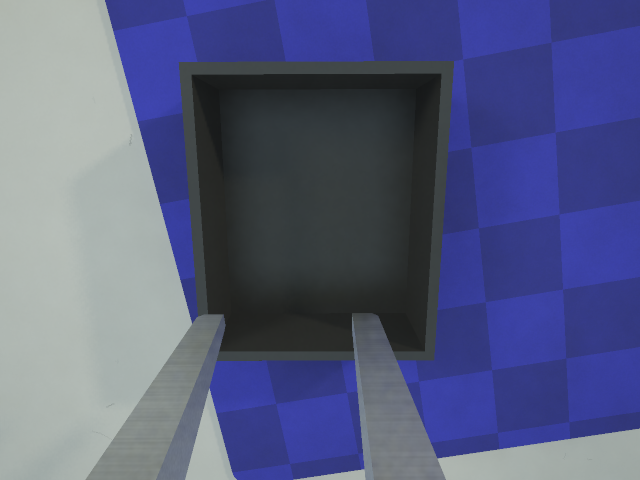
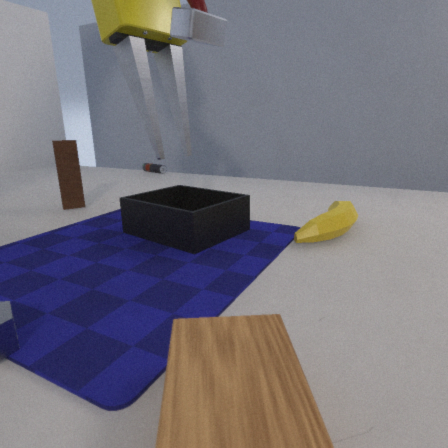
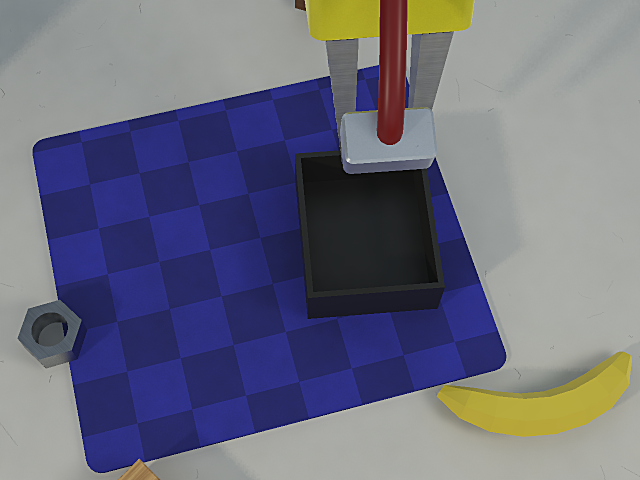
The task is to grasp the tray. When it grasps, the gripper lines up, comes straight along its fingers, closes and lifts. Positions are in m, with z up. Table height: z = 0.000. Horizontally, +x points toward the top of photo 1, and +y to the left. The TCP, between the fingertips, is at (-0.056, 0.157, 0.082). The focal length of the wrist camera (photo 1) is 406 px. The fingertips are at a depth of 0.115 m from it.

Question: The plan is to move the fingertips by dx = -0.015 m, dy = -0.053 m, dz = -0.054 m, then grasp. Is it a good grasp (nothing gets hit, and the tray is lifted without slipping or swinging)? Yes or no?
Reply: Yes

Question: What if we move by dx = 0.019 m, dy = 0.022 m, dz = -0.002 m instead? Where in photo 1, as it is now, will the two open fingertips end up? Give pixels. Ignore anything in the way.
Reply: (143, 252) and (272, 251)

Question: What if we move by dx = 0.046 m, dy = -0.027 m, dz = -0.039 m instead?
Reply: (319, 151) and (422, 150)

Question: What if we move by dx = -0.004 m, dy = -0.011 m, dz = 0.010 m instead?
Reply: (257, 350) and (395, 349)

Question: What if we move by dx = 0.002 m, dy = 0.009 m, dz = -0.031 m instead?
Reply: (218, 277) and (319, 276)
